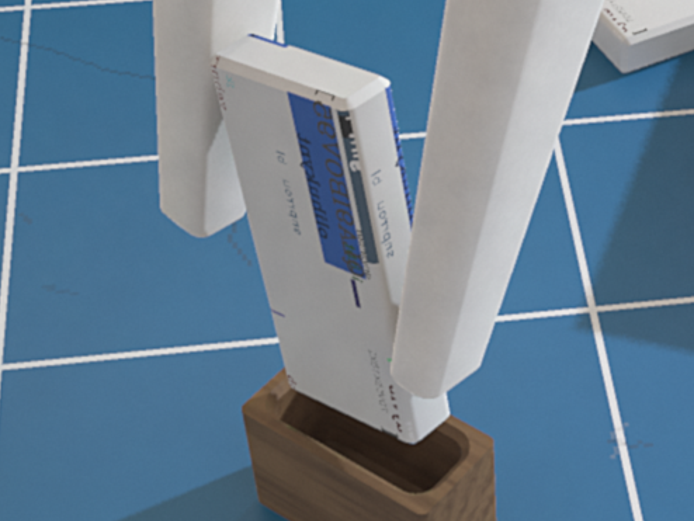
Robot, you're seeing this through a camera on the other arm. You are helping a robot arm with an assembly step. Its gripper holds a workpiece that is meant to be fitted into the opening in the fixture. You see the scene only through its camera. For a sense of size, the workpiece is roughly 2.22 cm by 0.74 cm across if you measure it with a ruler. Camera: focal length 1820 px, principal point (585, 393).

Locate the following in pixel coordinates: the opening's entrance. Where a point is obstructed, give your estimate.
(366, 424)

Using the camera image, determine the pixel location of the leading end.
(369, 404)

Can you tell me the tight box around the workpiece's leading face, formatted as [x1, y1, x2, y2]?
[296, 366, 444, 444]

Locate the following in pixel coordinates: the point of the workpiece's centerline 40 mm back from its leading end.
(309, 123)

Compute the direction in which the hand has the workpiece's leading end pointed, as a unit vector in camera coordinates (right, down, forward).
[0.09, 0.78, 0.62]

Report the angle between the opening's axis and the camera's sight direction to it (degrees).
41.1°

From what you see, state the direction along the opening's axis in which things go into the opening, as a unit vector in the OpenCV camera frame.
[-0.02, 0.67, 0.74]

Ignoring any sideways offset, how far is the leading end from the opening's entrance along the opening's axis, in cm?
0.39 cm

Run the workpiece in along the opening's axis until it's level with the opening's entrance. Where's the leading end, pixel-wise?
(371, 424)

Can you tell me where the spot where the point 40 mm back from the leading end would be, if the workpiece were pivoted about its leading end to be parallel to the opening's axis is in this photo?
(342, 158)

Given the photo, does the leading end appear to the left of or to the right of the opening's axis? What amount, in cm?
right, 0.06 cm

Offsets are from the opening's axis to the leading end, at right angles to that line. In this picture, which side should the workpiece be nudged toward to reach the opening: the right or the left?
It should be nudged toward the left.

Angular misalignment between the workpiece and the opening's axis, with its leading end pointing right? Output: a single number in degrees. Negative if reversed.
+4.7

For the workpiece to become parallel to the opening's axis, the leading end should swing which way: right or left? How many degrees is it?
left, 4.7°

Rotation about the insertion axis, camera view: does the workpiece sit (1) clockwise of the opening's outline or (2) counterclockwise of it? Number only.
1

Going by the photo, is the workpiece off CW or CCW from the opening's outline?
It's off 3.6° CW.

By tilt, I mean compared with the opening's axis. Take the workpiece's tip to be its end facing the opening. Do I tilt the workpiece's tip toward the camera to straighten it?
No.

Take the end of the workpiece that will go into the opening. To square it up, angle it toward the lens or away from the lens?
Away from the lens

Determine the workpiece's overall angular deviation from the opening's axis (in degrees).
11.5°
